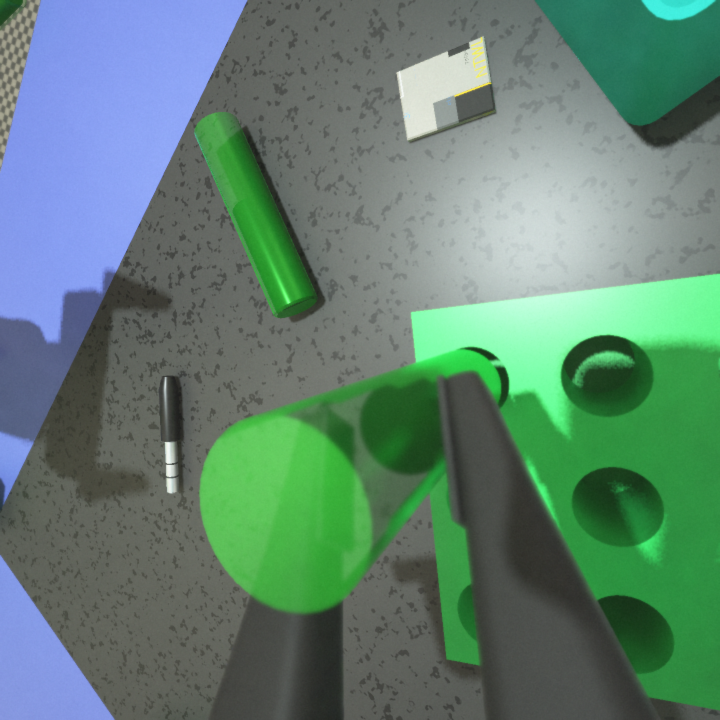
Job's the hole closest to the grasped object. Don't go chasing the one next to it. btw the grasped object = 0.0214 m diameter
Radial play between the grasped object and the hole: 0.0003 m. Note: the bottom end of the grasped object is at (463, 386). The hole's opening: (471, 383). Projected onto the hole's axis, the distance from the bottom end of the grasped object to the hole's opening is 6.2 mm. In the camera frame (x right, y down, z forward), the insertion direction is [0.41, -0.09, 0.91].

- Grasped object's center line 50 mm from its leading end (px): (408, 424)
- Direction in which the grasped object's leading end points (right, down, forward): [0.40, -0.09, 0.91]
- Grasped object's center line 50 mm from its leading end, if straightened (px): (407, 423)
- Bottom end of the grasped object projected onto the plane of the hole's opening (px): (467, 383)

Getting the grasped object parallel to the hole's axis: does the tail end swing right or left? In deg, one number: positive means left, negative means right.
0

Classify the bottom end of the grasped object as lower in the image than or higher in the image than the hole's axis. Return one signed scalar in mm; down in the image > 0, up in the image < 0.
0

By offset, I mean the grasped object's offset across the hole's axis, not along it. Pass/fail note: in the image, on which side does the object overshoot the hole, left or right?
Left

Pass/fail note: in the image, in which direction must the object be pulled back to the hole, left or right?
Right
